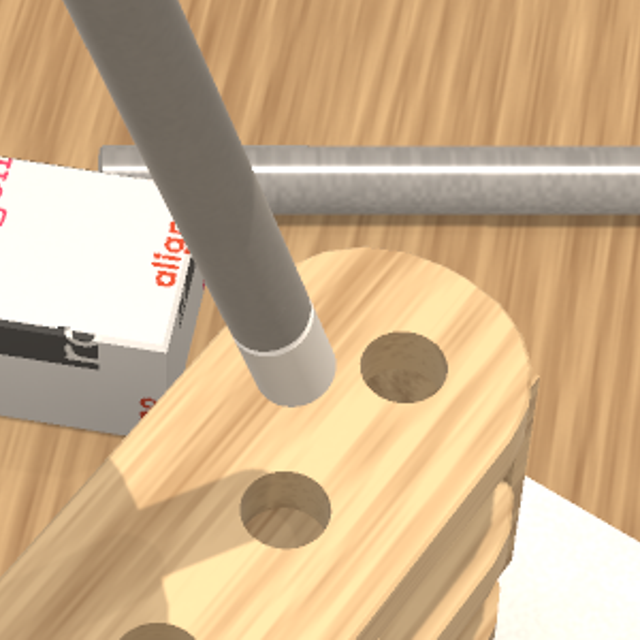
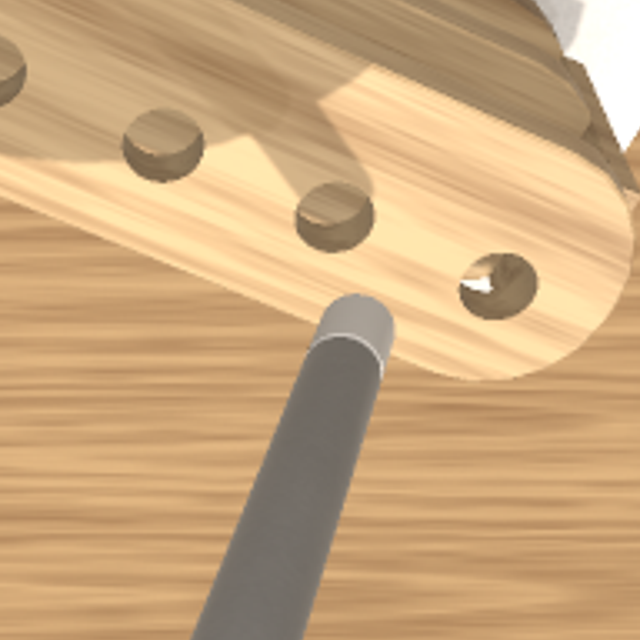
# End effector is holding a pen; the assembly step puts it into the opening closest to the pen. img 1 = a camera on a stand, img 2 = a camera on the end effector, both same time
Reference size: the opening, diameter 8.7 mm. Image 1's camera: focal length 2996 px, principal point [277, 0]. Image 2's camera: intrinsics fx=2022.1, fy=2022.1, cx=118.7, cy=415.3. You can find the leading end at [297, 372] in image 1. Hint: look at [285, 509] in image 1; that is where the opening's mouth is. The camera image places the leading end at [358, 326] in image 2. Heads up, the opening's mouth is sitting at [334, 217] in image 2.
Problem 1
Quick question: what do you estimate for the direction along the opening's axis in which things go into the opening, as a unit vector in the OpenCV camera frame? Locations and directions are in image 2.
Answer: [0.00, -0.56, 0.83]

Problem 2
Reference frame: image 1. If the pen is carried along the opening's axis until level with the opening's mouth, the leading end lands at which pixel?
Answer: [290, 505]

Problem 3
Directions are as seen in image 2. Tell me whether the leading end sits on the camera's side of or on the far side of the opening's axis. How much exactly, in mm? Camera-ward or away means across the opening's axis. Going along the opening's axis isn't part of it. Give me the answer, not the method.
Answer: 0.5 mm to the far side

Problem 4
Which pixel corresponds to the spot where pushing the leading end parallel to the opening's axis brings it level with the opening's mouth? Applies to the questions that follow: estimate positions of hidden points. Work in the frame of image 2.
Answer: [339, 221]

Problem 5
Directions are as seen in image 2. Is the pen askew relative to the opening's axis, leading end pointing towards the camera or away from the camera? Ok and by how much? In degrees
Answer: 13° away

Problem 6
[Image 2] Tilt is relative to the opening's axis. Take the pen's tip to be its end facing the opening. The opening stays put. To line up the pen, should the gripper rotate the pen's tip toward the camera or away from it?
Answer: Rotate the tip 13° toward the camera.

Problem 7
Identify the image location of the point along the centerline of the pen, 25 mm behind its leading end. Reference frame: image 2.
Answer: [323, 425]

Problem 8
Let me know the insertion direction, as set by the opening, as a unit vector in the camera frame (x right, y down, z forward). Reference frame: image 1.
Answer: [-0.02, 0.68, 0.73]

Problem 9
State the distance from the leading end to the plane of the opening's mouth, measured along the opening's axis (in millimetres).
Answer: 21.4

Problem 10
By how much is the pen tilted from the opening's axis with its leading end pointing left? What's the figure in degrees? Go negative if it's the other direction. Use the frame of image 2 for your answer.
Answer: -11

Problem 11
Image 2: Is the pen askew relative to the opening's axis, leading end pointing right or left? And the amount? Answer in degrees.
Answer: 11° right

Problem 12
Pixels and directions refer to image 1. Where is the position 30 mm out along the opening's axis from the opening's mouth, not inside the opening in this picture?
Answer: [294, 319]

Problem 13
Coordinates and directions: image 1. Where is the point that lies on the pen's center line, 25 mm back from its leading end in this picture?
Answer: [239, 249]

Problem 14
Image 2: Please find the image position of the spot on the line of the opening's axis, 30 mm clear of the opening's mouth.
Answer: [361, 370]

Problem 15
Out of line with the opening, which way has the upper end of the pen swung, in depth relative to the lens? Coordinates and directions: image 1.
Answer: Toward the lens
